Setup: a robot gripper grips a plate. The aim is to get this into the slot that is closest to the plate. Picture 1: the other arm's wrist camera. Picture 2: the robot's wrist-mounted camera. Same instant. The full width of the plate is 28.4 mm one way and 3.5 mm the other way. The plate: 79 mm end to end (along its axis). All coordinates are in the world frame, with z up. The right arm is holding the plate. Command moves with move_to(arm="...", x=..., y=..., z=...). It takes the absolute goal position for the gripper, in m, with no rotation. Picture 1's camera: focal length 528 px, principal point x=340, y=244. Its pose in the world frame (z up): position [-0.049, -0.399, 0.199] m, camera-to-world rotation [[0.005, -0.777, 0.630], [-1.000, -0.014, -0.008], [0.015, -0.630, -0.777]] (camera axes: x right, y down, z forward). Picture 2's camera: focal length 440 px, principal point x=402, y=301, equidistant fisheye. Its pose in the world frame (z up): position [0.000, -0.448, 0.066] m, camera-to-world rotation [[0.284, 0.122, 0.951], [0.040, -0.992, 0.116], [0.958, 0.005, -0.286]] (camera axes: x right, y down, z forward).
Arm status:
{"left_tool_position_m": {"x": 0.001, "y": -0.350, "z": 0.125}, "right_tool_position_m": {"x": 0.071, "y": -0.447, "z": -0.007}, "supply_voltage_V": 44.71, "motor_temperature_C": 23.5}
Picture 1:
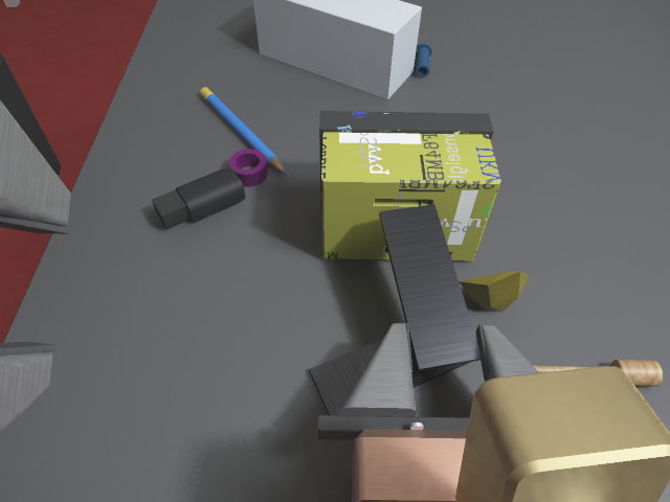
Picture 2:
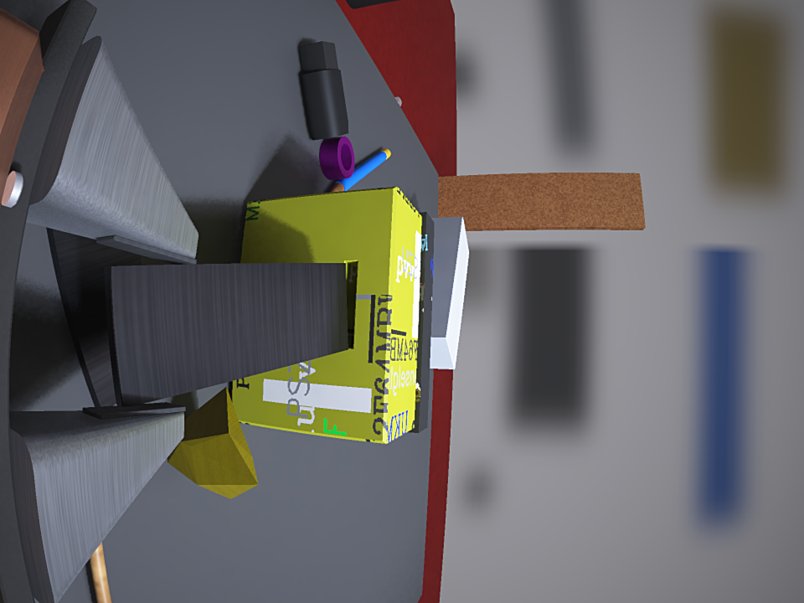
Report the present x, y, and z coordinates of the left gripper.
{"x": 0.001, "y": -0.350, "z": 0.125}
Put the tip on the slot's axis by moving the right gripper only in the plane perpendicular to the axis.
move_to(arm="right", x=0.071, y=-0.446, z=-0.007)
